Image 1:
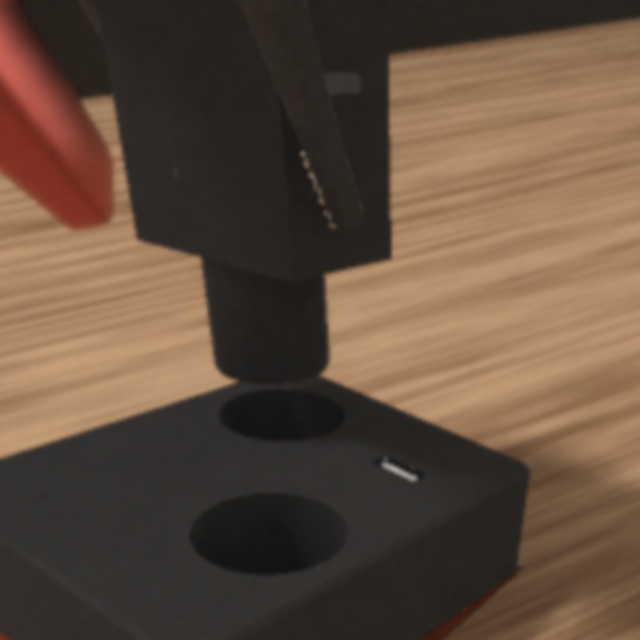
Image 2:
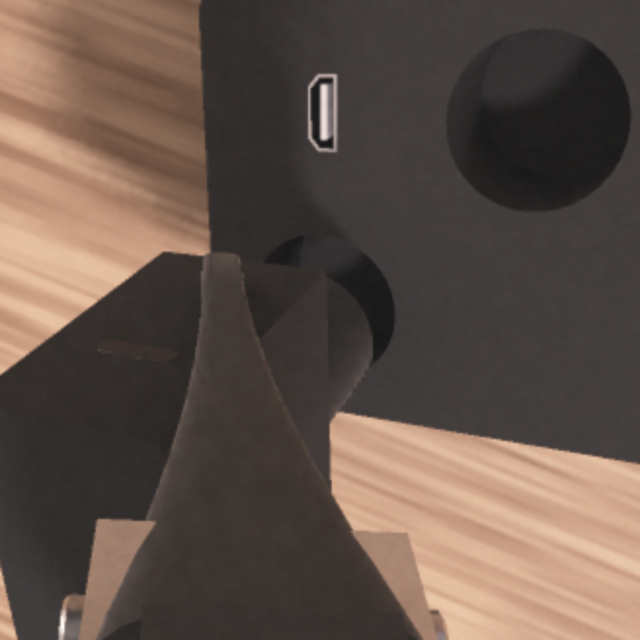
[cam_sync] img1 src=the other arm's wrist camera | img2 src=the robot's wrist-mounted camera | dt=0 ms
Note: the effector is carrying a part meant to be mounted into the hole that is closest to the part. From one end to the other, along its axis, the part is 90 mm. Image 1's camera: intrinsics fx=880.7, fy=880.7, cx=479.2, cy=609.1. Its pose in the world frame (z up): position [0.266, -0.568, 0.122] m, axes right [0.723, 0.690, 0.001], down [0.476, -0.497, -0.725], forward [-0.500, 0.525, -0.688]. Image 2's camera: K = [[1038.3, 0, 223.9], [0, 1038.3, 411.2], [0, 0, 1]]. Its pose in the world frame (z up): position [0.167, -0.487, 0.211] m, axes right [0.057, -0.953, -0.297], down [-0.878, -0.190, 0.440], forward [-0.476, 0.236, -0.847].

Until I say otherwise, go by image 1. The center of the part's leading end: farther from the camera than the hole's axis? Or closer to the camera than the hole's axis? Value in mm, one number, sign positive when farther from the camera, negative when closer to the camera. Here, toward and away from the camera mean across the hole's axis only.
-2
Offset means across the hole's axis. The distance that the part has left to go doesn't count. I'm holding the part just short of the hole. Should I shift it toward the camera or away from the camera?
I should shift it away from the camera.
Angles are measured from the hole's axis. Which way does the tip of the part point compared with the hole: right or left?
Right
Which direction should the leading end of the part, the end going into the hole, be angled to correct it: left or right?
left
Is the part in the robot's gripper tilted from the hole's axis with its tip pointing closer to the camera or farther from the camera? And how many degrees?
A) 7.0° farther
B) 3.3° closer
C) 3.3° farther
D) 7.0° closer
B
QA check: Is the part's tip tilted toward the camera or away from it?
The tip is tilted 3.3° toward the camera.
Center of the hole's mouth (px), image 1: [282, 414]
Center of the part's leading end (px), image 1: [273, 365]
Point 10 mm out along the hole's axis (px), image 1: [281, 380]
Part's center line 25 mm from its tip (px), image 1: [264, 269]
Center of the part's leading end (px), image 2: [308, 333]
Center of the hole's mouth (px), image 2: [322, 308]
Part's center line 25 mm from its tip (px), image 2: [261, 386]
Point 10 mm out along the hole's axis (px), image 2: [305, 323]
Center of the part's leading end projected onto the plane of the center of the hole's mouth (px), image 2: [332, 310]
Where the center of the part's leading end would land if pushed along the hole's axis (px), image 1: [275, 416]
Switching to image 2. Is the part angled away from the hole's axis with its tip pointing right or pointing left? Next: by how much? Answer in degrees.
0.2° right
